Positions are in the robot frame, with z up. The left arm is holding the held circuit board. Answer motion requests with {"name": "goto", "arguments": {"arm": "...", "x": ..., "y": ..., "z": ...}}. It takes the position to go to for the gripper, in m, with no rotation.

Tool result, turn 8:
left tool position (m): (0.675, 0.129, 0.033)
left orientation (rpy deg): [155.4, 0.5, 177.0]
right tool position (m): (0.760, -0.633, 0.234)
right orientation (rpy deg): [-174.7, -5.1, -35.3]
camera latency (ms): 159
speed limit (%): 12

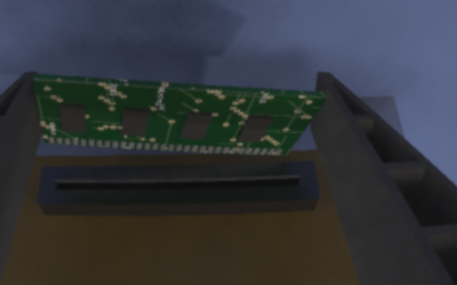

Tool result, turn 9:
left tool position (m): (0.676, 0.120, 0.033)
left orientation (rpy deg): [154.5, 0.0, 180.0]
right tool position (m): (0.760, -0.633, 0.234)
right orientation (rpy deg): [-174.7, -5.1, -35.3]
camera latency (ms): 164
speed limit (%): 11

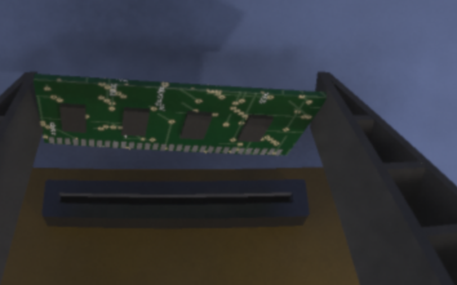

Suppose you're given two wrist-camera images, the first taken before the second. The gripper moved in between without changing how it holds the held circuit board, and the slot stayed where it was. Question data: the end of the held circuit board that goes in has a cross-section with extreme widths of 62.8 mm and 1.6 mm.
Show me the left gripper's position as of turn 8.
(0.675, 0.129, 0.033)
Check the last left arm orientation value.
[154.5, 0.0, 180.0]
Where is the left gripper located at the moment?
(0.676, 0.120, 0.033)
